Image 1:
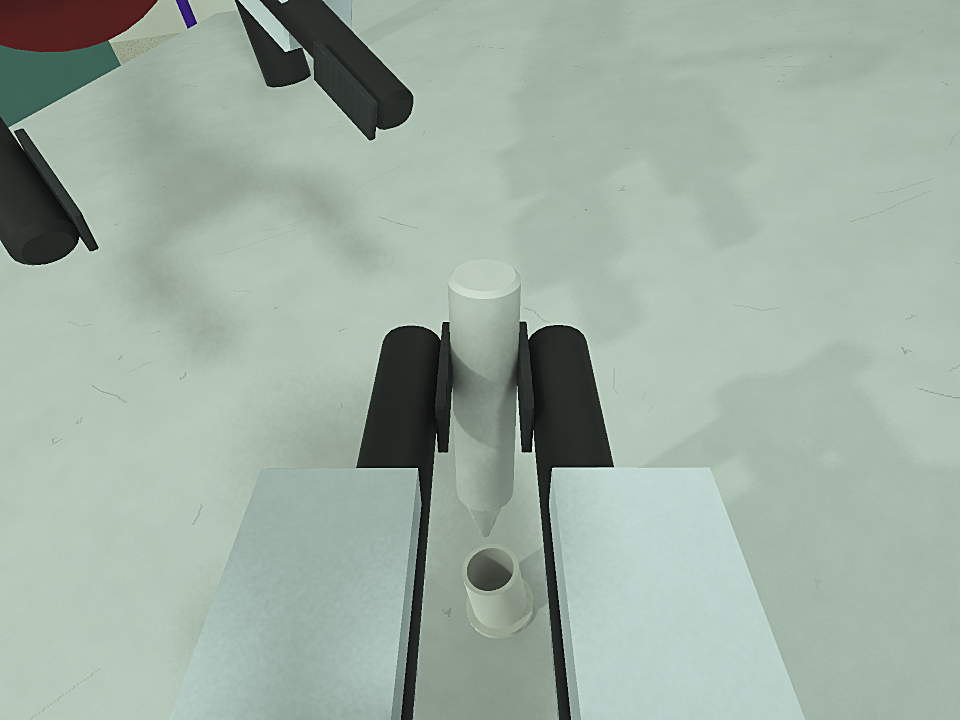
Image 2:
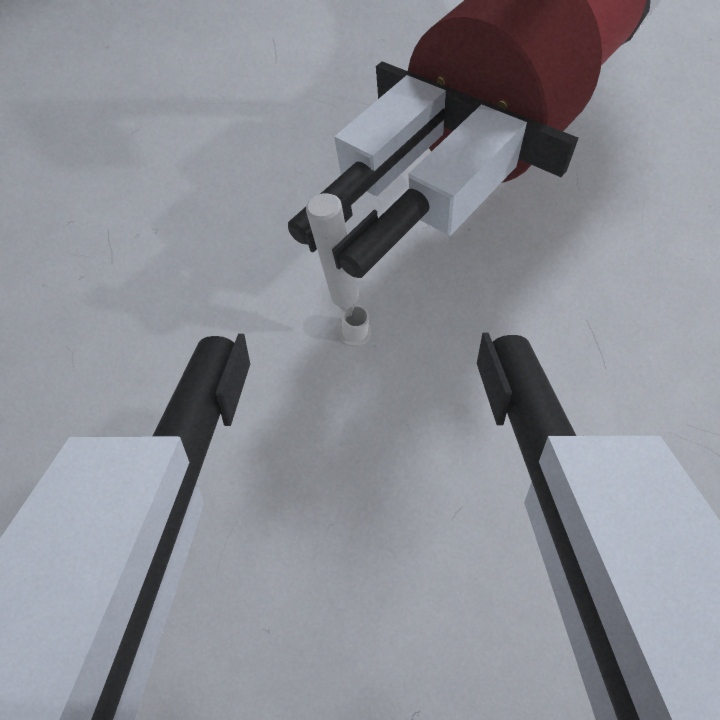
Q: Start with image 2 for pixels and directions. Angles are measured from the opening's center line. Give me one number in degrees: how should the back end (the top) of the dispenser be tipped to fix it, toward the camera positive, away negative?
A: +3.5°

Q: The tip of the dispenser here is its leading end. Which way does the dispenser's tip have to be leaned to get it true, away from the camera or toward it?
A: Away

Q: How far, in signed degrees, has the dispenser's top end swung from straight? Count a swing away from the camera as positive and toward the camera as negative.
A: +3.5°

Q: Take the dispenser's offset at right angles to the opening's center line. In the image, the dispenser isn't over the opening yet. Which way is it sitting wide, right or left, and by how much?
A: Left, 3.3 mm

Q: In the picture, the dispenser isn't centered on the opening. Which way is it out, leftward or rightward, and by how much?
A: Leftward, 3.3 mm

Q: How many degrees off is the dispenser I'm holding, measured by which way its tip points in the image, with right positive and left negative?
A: 8.5°

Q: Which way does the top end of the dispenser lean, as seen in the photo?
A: Left

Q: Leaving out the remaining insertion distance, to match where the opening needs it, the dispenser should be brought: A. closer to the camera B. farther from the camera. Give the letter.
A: B

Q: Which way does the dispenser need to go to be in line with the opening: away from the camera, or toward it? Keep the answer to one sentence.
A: It needs to go away from the camera.
